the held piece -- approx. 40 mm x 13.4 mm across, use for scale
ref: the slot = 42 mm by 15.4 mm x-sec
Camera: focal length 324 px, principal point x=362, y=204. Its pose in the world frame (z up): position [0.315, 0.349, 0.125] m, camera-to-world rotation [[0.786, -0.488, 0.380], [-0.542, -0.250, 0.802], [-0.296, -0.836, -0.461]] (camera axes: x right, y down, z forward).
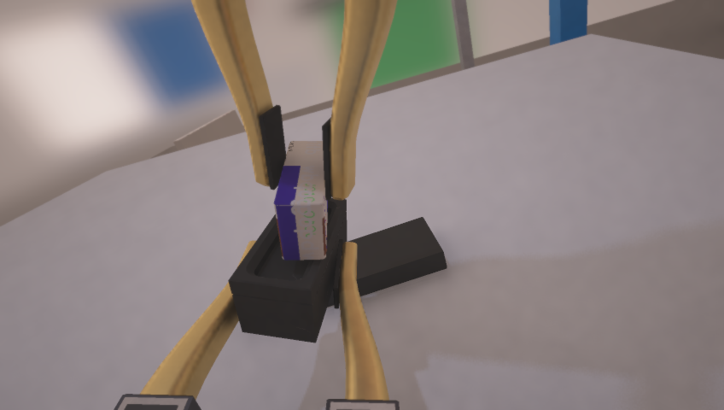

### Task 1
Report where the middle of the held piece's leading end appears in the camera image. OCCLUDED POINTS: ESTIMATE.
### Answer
x=308, y=219
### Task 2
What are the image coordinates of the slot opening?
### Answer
x=297, y=232
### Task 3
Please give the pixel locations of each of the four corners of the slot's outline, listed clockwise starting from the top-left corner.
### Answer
x=296, y=200, x=332, y=203, x=300, y=276, x=250, y=270
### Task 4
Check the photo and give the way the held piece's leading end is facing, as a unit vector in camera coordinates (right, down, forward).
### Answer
[-0.03, 0.81, 0.59]
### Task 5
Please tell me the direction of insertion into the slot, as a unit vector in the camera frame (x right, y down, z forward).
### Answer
[-0.01, 0.85, 0.52]
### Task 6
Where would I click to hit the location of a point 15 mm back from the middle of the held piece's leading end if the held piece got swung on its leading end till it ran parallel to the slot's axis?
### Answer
x=305, y=182
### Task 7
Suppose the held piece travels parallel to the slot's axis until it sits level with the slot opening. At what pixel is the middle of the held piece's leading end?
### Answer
x=308, y=225
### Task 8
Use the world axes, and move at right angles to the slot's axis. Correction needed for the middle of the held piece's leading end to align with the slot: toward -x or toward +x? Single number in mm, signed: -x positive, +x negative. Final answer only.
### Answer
4.9
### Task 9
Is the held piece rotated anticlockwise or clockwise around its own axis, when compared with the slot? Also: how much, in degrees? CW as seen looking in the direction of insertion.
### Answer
13° anticlockwise
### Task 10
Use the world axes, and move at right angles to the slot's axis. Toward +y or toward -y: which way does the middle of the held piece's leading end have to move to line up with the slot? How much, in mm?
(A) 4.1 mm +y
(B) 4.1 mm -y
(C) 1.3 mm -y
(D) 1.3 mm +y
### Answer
C
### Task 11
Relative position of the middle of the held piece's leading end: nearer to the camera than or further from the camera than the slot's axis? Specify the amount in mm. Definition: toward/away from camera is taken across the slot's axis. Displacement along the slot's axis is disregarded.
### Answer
3.0 mm further
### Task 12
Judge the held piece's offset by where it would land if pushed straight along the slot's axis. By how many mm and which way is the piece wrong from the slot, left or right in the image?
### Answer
4.1 mm right
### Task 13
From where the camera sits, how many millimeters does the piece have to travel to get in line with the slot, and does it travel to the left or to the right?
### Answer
4.1 mm, to the left
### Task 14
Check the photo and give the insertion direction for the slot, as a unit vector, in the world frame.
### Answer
[-0.23, 0.21, -0.95]
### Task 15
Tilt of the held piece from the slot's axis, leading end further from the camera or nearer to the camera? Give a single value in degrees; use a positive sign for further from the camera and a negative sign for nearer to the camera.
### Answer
5
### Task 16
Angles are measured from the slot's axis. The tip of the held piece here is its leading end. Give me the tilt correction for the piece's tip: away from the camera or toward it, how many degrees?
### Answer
Toward the camera, 5°
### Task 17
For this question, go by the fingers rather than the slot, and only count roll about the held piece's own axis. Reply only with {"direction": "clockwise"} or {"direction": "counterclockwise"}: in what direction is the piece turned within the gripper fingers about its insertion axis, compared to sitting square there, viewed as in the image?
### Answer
{"direction": "counterclockwise"}
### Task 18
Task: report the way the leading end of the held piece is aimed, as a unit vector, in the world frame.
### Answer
[-0.20, 0.29, -0.94]
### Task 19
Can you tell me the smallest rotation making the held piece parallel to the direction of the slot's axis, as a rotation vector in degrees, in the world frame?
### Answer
[-4, 2, 1]
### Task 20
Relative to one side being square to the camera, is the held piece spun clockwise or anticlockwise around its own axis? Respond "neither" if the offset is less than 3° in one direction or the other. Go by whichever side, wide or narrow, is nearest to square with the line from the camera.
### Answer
Clockwise
